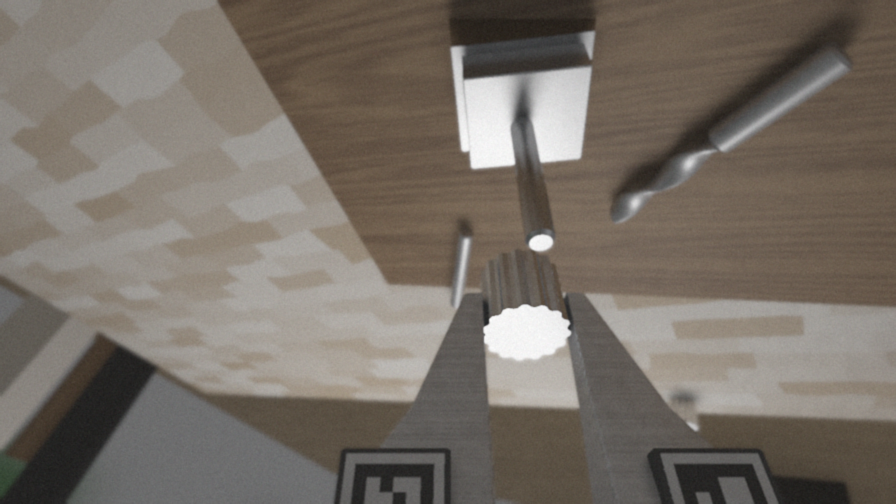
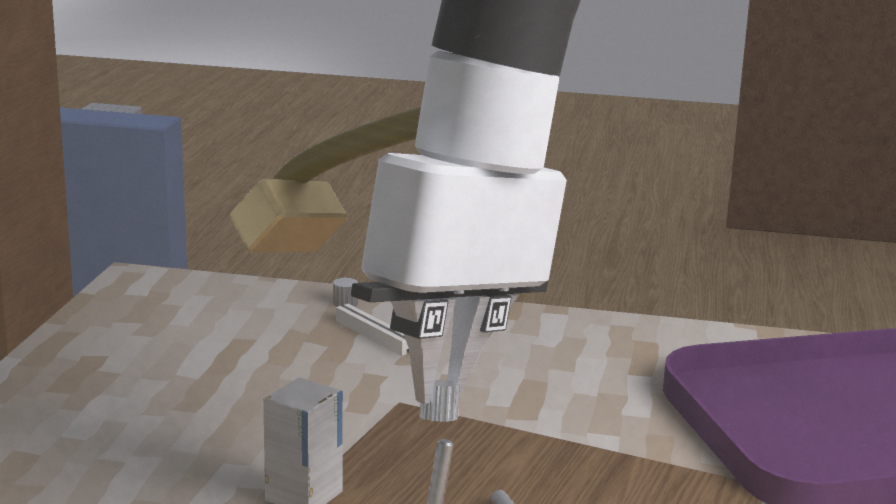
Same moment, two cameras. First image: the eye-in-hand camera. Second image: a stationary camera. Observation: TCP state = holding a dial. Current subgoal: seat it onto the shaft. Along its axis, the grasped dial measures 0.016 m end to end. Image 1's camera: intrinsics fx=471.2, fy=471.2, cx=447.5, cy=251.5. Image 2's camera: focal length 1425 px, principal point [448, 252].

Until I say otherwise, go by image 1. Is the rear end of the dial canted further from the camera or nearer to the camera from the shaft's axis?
nearer
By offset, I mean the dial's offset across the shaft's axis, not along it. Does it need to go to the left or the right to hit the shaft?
right
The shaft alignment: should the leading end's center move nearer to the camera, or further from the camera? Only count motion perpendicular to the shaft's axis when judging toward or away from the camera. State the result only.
further
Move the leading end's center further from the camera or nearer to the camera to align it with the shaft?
further
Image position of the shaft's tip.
[541, 242]
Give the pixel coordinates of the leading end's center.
[518, 277]
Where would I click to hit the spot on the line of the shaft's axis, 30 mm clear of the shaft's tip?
[559, 352]
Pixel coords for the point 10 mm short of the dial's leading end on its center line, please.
[523, 310]
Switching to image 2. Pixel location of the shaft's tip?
[446, 440]
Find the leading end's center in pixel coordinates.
[438, 417]
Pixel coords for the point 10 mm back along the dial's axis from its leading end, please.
[440, 396]
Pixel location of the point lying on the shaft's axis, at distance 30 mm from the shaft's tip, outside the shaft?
[456, 378]
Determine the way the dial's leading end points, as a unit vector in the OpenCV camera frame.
[-0.06, 1.00, 0.08]
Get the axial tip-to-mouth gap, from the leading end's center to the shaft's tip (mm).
11.6
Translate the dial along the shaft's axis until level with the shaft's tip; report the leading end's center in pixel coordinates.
[434, 441]
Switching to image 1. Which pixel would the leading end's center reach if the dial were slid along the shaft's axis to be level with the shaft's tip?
[513, 239]
